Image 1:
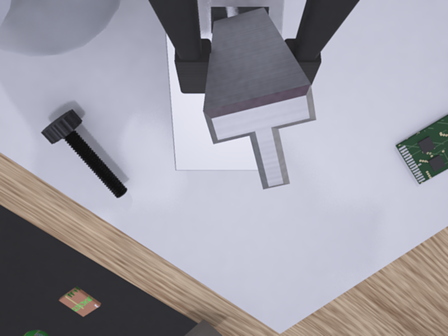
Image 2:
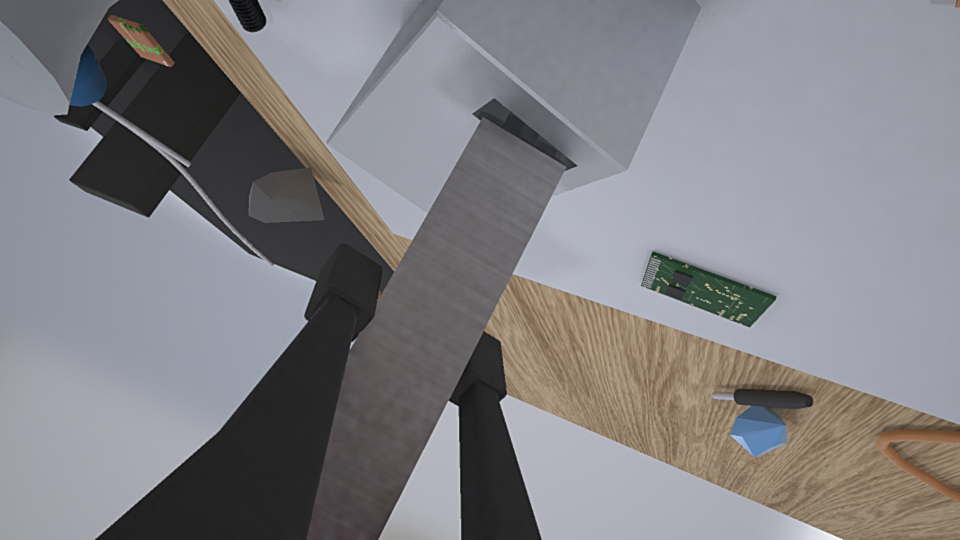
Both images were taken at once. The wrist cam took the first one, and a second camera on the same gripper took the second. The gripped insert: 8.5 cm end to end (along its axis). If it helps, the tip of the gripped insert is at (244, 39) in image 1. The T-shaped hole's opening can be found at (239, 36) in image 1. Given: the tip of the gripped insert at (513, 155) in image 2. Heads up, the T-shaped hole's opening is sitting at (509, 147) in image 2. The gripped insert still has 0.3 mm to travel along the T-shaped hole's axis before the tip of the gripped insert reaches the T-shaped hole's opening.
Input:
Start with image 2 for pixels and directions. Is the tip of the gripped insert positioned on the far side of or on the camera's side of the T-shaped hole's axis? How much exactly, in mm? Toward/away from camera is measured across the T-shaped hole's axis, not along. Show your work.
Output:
Leading end at (513, 155), T-shaped hole at (509, 147)
Gap along the axis ≈ 0.3 mm
Pushed straight in, it lands at (514, 154)
Its miss has a component of 3.3 px away from the camera
Scale that way ≈ 2.48 px/mm
Offset = 3.3 / 2.48 = 1.3 mm
=> 1.3 mm to the far side
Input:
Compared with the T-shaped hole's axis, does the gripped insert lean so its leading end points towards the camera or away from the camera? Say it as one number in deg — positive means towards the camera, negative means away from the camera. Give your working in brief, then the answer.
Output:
If it were straight, the gripped insert would be seen about 61° from end-on
It's seen about 62° from end-on
Its tail end leans 62 - 61 = 1° away from the camera, so its leading end points towards the camera
=> 1
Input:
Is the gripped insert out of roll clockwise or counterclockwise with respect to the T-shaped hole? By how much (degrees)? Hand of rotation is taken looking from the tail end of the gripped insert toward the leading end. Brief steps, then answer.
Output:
Across its leading end, its midline runs from (480, 135) to (547, 175)
Matched to the T-shaped hole, that would run from (483, 131) to (542, 178)
So it's rolled about 15° counterclockwise
=> 15° counterclockwise
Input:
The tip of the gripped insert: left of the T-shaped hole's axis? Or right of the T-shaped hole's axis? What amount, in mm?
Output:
1.5 mm right
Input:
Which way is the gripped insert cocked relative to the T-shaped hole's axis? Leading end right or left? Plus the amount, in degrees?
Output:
0°
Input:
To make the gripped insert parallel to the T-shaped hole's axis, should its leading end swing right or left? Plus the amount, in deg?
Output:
0°
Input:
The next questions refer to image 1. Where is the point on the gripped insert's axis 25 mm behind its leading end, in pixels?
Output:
(248, 57)
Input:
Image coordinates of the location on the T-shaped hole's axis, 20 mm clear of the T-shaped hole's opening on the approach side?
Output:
(241, 49)
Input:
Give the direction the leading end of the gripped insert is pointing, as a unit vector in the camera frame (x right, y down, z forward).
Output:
[0.00, -0.51, 0.86]
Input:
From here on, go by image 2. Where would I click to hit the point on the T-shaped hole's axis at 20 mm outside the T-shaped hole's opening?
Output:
(464, 231)
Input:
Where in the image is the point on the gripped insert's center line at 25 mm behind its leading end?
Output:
(456, 261)
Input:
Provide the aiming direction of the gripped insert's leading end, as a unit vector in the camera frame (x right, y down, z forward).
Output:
[0.44, -0.85, 0.29]
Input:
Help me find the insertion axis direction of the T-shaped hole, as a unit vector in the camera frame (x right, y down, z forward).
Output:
[0.44, -0.85, 0.31]
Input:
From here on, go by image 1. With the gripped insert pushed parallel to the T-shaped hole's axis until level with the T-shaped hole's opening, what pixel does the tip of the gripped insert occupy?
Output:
(244, 39)
